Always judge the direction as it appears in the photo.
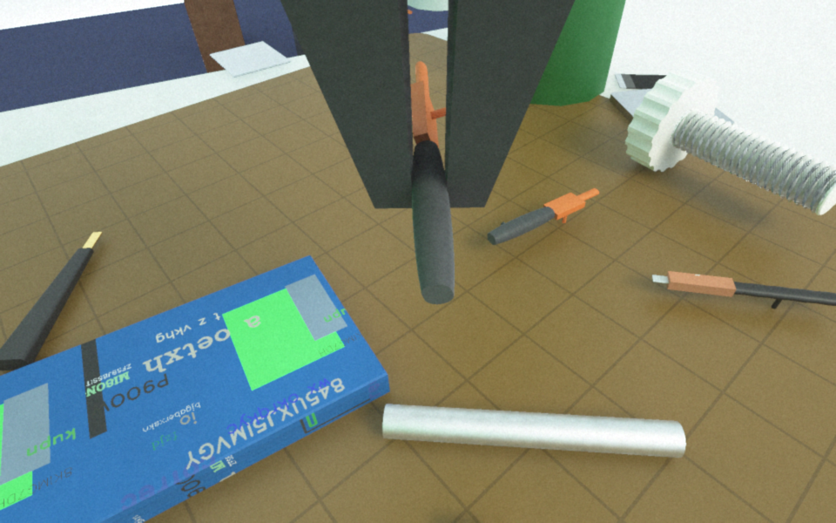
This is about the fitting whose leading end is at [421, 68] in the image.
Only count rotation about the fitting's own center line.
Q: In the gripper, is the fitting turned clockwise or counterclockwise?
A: counterclockwise
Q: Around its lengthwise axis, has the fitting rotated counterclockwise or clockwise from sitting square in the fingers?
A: counterclockwise
